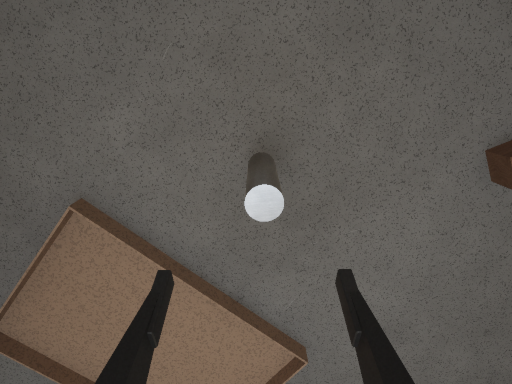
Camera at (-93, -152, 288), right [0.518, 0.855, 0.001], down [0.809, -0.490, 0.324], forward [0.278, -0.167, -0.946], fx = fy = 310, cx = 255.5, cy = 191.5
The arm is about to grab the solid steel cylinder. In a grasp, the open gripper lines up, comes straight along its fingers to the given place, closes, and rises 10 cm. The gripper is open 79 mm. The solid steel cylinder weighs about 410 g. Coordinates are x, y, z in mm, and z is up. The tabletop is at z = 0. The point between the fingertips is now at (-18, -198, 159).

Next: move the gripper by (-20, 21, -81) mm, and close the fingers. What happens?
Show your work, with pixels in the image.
Open fingertips: (209, 175) and (322, 175)
Their height above the table: 79 mm
Way in: clear.
The fingers overlap it by 24 mm from their tips.
Width at the pads: 24 mm
Once gripped, the pads press on it about 10° from head-on.
Weight: about 410 g
Center of mass: (262, 180)
The pads can hold that.
Answer: It's held firmly, and lifts cleanly.
